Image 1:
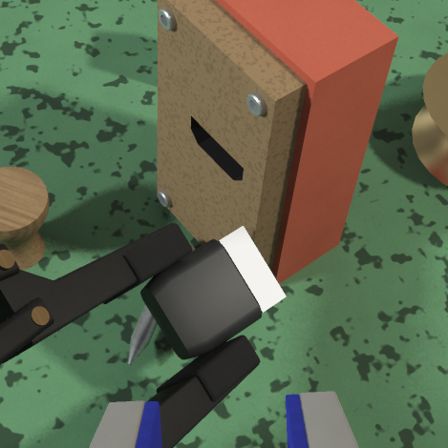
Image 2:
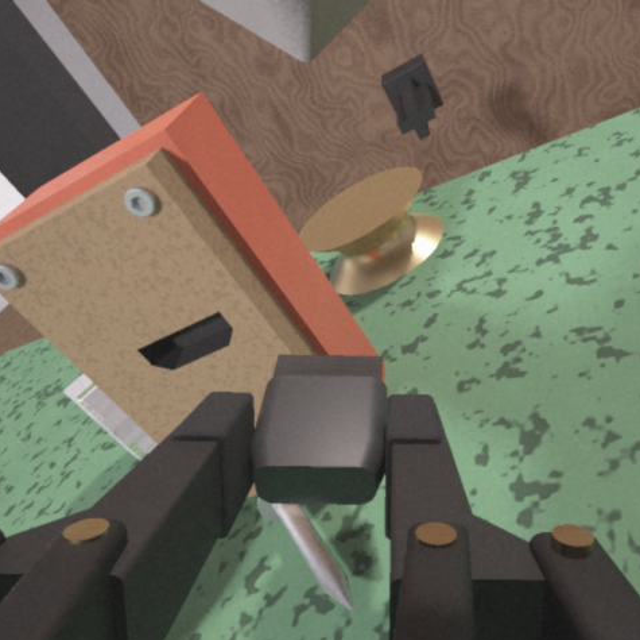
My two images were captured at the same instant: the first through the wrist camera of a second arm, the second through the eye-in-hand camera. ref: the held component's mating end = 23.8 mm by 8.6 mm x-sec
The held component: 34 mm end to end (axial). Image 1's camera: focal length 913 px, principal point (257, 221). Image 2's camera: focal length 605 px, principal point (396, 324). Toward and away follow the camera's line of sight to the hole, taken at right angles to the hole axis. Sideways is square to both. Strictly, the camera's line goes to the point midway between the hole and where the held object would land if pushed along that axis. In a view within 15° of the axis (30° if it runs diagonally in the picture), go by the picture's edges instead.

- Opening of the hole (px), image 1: (216, 152)
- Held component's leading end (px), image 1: (259, 263)
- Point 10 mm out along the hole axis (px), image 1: (188, 167)
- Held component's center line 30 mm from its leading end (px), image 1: (176, 316)
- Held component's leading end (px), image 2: (331, 369)
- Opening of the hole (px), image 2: (189, 344)
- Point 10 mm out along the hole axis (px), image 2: (176, 371)
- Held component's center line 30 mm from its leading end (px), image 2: (317, 468)
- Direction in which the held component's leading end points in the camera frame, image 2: [0.00, -0.58, 0.82]
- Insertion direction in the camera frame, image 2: [0.00, -0.58, 0.82]
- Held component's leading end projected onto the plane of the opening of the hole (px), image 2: (333, 354)
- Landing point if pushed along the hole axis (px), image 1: (273, 254)
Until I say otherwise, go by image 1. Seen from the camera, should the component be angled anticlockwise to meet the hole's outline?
Yes
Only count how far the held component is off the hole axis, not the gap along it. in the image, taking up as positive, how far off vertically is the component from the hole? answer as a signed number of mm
-34.1 mm
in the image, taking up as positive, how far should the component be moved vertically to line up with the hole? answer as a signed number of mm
+34.1 mm
